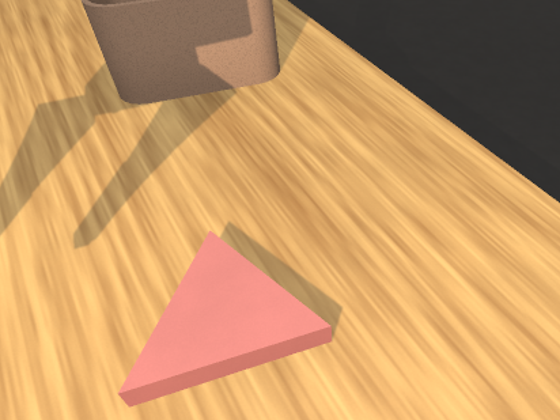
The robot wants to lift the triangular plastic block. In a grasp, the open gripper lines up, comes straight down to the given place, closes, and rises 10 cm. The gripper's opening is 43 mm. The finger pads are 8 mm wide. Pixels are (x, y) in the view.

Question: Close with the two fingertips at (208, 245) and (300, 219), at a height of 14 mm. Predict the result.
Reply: The fingers miss it, and close on air.
